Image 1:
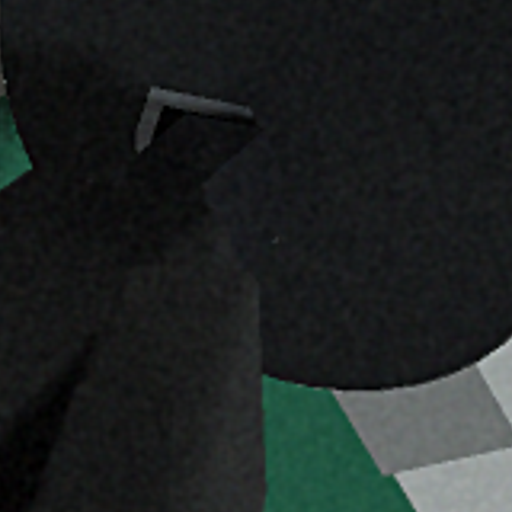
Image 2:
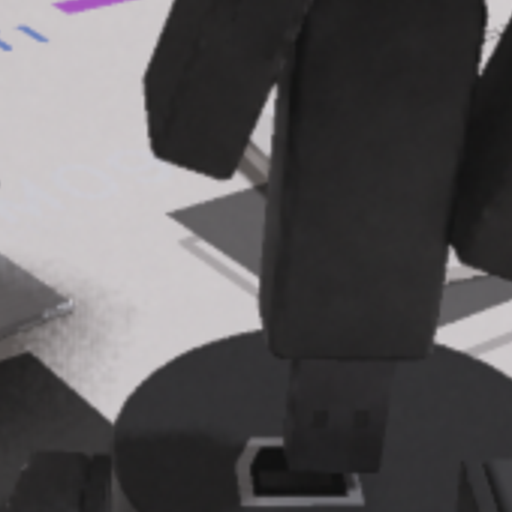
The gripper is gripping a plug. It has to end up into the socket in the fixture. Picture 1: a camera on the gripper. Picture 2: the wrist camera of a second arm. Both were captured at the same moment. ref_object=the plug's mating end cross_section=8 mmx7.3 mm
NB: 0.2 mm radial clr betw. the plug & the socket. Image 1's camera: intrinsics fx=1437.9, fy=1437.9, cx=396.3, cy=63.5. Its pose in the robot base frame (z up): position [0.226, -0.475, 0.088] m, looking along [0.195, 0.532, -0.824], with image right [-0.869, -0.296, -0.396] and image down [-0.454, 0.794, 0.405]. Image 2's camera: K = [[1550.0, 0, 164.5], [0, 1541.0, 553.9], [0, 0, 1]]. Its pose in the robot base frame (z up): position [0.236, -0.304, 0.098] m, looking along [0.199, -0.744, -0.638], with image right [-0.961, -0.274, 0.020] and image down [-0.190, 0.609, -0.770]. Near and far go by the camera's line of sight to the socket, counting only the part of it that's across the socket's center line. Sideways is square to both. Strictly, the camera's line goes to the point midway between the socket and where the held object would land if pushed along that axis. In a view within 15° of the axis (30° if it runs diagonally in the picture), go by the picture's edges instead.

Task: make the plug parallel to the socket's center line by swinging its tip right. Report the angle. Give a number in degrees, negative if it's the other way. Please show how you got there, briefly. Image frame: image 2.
Tip at [328, 451]
30 mm back along its center line: [368, 128]
If it were straight, that would be at [362, 135]
The difference has a component of 5.6 px right
At about 13.05 px/mm, that's 5.6 / 13.05 = 0.4 mm
Its rear end leans asin(0.4 / 30) = 1° that way, so its tip points left
So: +1

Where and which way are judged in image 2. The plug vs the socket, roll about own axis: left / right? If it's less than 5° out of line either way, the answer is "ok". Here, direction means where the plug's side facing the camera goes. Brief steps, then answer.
Across its tip, its midline runs from [283, 451] to [372, 451]
Matched to the socket, that would run from [283, 451] to [372, 451]
So it's rolled about 0°
So: ok

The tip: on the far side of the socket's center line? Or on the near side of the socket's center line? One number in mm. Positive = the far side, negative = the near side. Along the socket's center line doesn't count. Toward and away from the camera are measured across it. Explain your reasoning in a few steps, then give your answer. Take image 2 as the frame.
Image 2: tip at [328, 451], socket at [296, 471]
Image 1: tip at [229, 169], socket at [204, 162]
Let g be the gap along the axis, d the offset away from image 2's camera, and s the offset to the right in image 2
s ≈ 2.6 mm
In image 2 it looks 2.1 mm out along the axis: 0.81 g + 0.59 d - 0.01 s = 2.1
In image 1 it looks -0.9 mm out along the axis: 0.68 g - 0.62 d - 0.4 s = -0.9
Solving: g = 1.6 mm, d = 1.5 mm
So: +1.5

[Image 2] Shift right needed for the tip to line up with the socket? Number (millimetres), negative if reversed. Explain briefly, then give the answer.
Tip at [328, 451], socket at [296, 471]
Gap along the axis ≈ 1.5 mm
Pushed straight in, it lands at [326, 465]
Its miss has a component of 29.3 px right
Scale that way ≈ 11.23 px/mm
Offset = 29.3 / 11.23 = 2.6 mm
So: -2.6

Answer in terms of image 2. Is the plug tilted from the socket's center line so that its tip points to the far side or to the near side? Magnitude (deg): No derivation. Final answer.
3° to the near side

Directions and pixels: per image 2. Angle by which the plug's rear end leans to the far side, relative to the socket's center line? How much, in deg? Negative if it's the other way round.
+3
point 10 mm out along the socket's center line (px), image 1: [122, 236]
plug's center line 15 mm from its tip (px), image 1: [104, 282]
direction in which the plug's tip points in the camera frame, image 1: [0.37, -0.37, 0.85]
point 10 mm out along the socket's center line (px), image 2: [305, 377]
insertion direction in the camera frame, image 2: [-0.02, 0.77, 0.64]
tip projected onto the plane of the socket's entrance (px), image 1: [240, 158]
